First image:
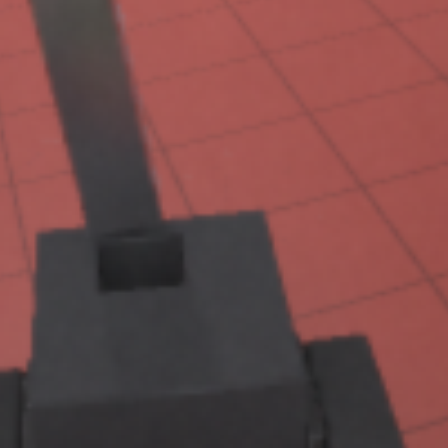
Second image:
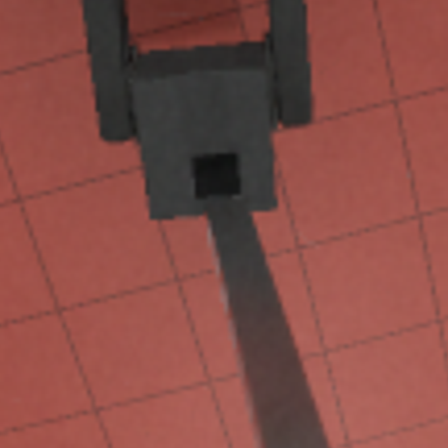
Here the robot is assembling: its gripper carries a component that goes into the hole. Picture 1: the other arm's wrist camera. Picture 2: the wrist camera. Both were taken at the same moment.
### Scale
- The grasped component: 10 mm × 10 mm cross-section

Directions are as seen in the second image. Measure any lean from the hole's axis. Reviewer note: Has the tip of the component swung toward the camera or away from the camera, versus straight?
The tip has swung 2° away from the camera.

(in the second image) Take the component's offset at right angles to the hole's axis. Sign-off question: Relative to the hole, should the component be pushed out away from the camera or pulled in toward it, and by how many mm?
In toward the camera, 9.6 mm

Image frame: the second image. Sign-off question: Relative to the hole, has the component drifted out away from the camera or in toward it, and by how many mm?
Out away from the camera, 9.6 mm

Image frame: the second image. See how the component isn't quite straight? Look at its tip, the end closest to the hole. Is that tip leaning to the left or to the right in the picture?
Left

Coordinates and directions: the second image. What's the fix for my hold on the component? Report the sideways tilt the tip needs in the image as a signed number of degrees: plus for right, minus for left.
6°

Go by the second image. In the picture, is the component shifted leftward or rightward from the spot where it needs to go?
It's shifted rightward.

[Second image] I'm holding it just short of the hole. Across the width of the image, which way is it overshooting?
To the right.

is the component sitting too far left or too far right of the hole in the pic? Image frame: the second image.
too far right
